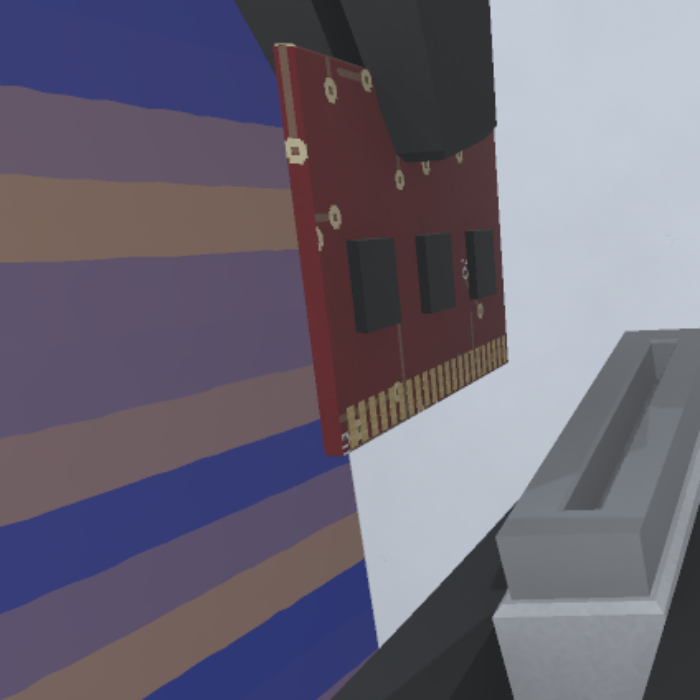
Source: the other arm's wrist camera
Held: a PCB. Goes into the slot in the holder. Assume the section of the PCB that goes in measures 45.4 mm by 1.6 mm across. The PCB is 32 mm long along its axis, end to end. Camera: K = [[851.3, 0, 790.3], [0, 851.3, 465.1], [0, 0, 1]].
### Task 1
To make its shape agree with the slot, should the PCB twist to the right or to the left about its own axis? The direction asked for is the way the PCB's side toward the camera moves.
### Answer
Left
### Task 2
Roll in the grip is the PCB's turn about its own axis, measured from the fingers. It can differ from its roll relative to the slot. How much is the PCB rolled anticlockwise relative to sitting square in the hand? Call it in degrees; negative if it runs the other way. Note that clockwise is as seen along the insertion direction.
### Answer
3
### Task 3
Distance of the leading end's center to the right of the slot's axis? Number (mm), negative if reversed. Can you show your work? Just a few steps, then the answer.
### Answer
Leading end at x=437, y=399, slot at x=630, y=406
Gap along the axis ≈ 4.6 mm
Pushed straight in, it lands at x=447, y=437
Its miss has a component of 185.1 px to the left
Scale that way ≈ 8.91 px/mm
Offset = 185.1 / 8.91 = 20.8 mm
Answer: -20.8
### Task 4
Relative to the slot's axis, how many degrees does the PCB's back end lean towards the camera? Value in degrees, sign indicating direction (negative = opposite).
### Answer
-9
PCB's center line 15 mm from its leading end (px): x=425, y=260
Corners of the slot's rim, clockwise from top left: x=651, y=340, x=676, y=339, x=599, y=507, x=561, y=508
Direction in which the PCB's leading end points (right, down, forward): [-0.04, 0.96, 0.29]
